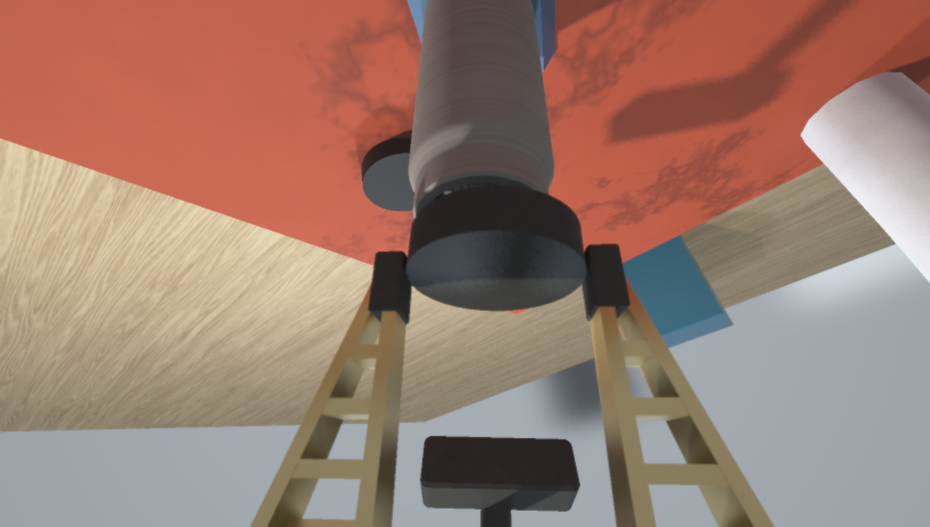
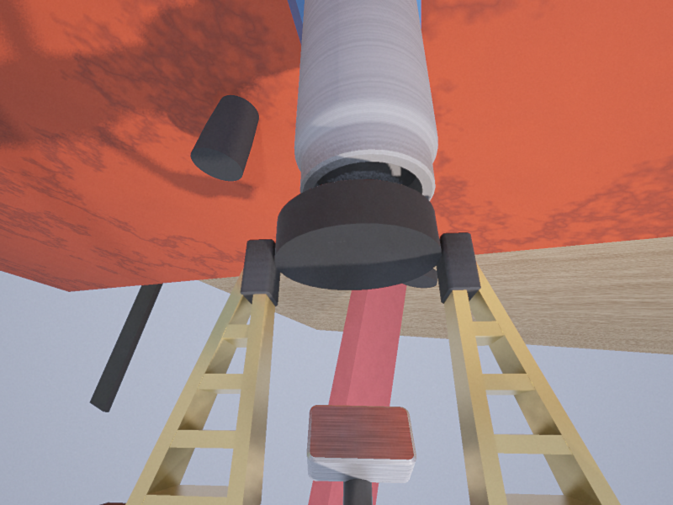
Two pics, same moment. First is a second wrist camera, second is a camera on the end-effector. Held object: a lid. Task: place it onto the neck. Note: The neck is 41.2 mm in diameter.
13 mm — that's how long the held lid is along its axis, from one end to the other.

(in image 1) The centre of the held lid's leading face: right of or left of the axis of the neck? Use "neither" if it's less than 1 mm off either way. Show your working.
Leading end at [494, 238], neck at [481, 219]
Gap along the axis ≈ 8.5 mm
Pushed straight on, it lands at [493, 214]
Its miss has a component of 12.5 px right
Scale that way ≈ 3.36 px/mm
Offset = 12.5 / 3.36 = 3.7 mm
=> right
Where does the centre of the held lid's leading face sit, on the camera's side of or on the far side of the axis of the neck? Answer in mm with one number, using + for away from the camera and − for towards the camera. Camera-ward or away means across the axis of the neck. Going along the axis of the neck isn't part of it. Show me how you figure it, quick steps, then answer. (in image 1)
Image 1: leading end at [494, 238], neck at [481, 219]
Image 2: leading end at [355, 225], neck at [366, 197]
Let g be the gap along the axis, d the offset away from image 1's camera, and s the offset to the right in image 1
s ≈ 3.7 mm
In image 1 it looks 5.4 mm out along the axis: 0.82 g + 0.57 d - 0.01 s = 5.4
In image 2 it looks 8.5 mm out along the axis: 0.83 g - 0.56 d - 0.03 s = 8.5
Solving: g = 8.5 mm, d = -2.7 mm
=> -2.7
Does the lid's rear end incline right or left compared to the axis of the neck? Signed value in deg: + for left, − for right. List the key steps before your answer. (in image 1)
Leading end at [494, 238]
10 mm back along its center line: [494, 270]
If it were straight, that would be at [495, 270]
The difference has a component of 1.0 px left
At about 3.69 px/mm, that's 1.0 / 3.69 = 0.3 mm
Its rear end leans asin(0.3 / 10) = 2° that way, so its leading end points right
=> 2
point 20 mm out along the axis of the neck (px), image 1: [482, 279]
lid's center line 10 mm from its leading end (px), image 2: [356, 255]
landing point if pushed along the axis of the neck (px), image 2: [354, 202]
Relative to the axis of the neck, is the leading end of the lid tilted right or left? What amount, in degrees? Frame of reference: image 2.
left, 2°
